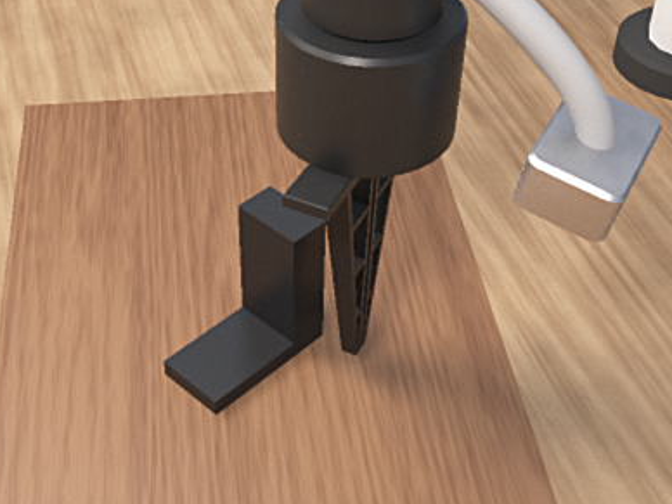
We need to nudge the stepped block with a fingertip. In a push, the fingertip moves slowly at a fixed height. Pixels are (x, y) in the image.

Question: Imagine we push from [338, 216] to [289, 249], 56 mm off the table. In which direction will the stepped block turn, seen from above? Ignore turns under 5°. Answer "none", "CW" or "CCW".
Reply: CW
